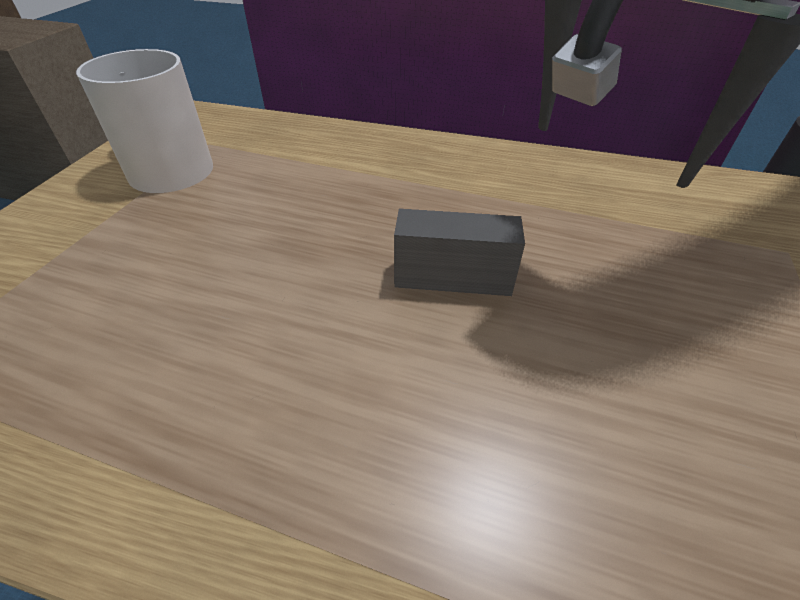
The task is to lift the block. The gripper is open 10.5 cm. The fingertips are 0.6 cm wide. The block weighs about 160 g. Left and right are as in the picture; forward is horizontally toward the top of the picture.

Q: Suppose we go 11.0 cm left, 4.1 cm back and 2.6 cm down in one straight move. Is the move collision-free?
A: Yes
